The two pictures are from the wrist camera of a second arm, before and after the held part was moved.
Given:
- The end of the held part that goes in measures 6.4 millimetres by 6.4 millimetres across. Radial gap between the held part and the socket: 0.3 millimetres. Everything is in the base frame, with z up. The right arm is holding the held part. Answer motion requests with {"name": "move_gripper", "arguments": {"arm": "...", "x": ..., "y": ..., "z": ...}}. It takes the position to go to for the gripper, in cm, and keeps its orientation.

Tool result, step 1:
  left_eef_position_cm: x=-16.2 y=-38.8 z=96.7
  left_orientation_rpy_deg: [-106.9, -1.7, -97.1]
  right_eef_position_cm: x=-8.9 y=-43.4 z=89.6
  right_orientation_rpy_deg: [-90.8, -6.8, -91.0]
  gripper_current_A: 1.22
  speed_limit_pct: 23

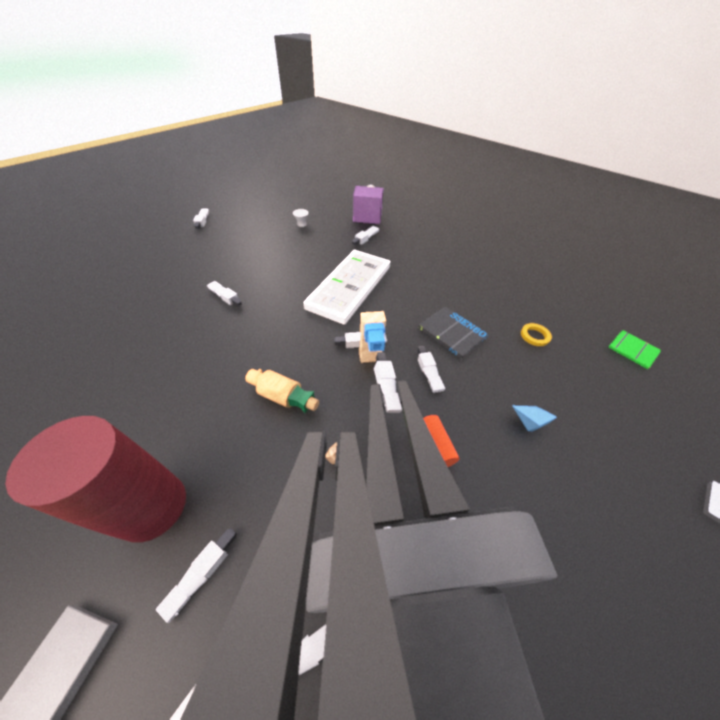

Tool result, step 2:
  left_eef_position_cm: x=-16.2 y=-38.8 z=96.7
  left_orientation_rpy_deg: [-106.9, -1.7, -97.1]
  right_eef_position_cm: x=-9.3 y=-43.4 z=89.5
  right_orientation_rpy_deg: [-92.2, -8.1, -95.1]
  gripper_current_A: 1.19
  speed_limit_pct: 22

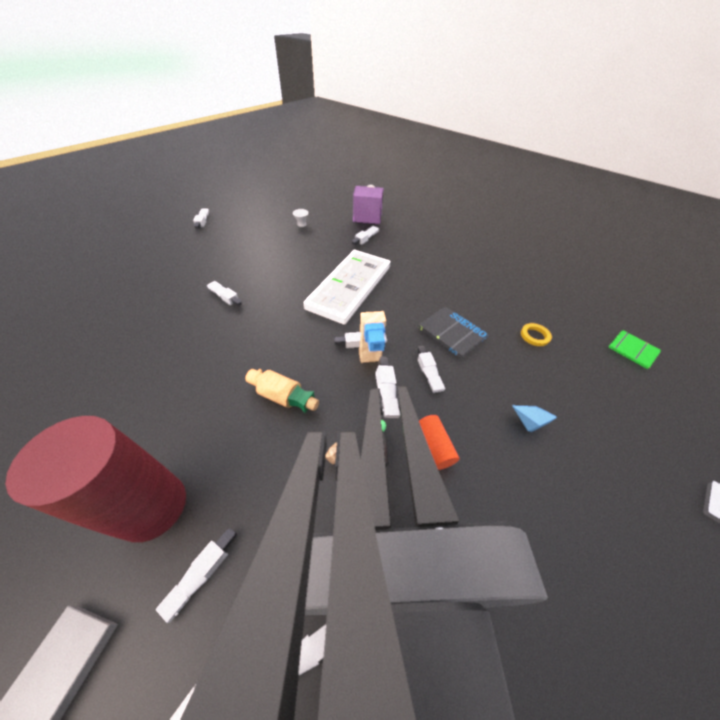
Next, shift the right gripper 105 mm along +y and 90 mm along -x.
{"name": "move_gripper", "arguments": {"arm": "right", "x": -18.3, "y": -32.9, "z": 89.5}}
